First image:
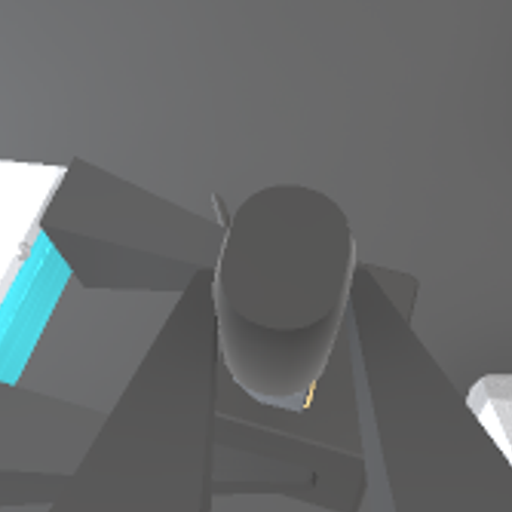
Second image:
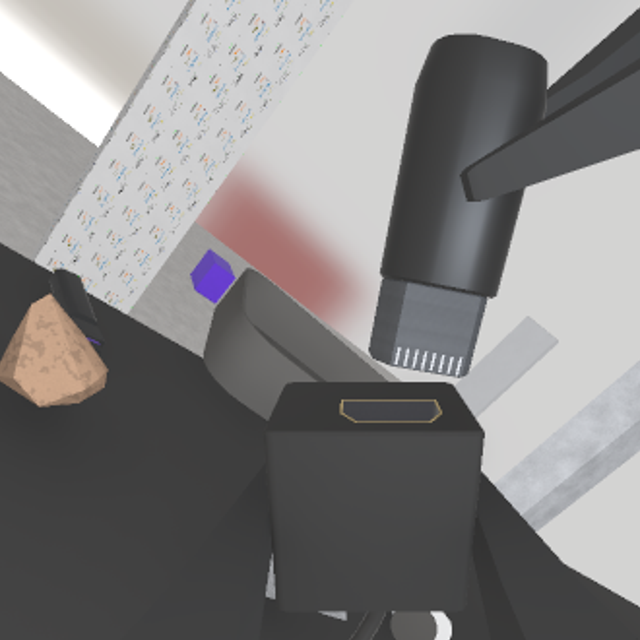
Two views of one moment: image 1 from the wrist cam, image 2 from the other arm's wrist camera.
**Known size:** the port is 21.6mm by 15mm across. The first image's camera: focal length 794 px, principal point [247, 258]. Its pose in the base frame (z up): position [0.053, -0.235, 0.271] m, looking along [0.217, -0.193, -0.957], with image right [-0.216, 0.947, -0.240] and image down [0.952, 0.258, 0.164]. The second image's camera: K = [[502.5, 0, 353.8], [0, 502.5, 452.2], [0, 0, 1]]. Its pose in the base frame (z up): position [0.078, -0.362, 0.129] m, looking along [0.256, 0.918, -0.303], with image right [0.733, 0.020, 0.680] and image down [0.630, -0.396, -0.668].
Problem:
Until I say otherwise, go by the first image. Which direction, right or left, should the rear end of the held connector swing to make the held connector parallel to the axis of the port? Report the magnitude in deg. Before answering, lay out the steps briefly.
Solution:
Tip at [277, 353]
50 mm back along its center line: [284, 268]
If it were straight, that would be at [278, 209]
The difference has a component of 7.3 px right
At about 6.85 px/mm, that's 7.3 / 6.85 = 1.1 mm
Its rear end leans asin(1.1 / 50) = 1° that way, so its tip points left
=> Left, 1°
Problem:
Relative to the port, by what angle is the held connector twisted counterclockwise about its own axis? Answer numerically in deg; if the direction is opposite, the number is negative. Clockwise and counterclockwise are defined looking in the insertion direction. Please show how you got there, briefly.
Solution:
Across its tip, its midline runs from [242, 344] to [312, 361]
Matched to the port, that would run from [243, 342] to [312, 363]
So it's rolled about 3° counterclockwise
=> +3
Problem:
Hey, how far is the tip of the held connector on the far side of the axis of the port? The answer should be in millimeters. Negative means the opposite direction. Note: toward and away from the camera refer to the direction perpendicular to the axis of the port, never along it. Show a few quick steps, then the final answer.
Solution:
The first image: tip at [277, 353], port at [285, 350]
The second image: tip at [419, 365], port at [390, 410]
Let g be the gap along the axis, d the offset away from the first image's camera, and s the offset to the right in the first image
s ≈ -1.7 mm
In the first image it looks -0.7 mm out along the axis: 0.43 g + 0.9 d + 0.01 s = -0.7
In the second image it looks 9.8 mm out along the axis: 0.95 g - 0.11 d + 0.3 s = 9.8
Solving: g = 10.2 mm, d = -5.6 mm
=> -5.6
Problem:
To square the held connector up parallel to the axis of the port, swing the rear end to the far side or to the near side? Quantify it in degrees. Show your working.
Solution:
Tip at [277, 353]
50 mm back along its center line: [284, 268]
If it were straight, that would be at [278, 209]
The difference has a component of 55.3 px to the near side
At about 5.73 px/mm, that's 55.3 / 5.73 = 9.7 mm
Its rear end leans asin(9.7 / 50) = 11° that way, so its tip points to the far side
=> Far side, 11°
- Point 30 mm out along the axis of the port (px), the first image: [287, 280]
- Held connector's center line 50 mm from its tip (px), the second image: [479, 97]
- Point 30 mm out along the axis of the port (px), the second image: [395, 268]
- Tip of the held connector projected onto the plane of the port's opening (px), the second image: [416, 411]
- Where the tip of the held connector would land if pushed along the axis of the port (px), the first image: [277, 373]
